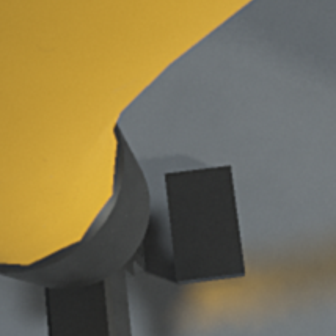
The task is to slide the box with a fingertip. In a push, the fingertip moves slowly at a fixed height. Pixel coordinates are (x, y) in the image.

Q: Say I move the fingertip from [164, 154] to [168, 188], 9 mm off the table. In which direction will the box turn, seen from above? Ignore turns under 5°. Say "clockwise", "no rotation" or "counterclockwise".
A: counterclockwise
